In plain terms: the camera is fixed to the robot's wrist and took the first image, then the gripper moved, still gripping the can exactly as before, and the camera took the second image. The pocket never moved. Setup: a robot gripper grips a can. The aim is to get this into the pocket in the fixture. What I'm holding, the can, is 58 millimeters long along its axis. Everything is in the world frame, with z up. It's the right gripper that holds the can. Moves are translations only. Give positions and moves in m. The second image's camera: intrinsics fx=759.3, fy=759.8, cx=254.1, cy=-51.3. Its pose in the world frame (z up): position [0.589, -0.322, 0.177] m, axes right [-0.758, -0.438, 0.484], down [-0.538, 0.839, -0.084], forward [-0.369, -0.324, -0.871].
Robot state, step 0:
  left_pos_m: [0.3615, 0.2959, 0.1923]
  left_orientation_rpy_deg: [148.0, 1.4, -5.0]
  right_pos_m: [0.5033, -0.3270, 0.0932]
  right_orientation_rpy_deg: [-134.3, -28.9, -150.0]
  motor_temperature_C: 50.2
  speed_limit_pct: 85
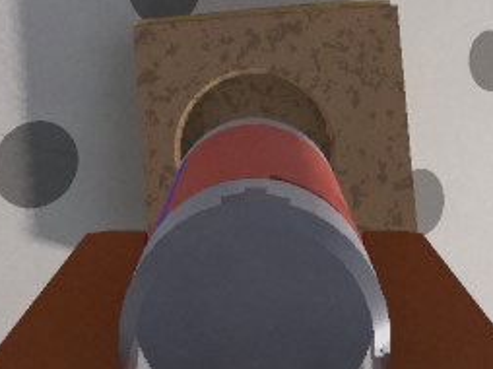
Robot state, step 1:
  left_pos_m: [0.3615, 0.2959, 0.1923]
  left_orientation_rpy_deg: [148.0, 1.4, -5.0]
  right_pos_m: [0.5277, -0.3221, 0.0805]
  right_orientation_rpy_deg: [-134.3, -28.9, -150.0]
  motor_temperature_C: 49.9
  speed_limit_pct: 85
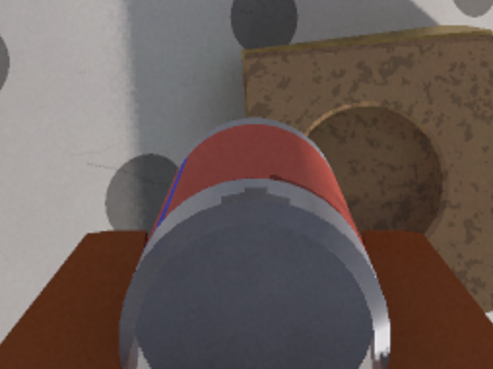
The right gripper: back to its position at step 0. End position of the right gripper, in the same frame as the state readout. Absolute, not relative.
[0.5033, -0.3270, 0.0932]
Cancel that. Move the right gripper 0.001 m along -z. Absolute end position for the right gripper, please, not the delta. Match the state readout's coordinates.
[0.5277, -0.3221, 0.0795]
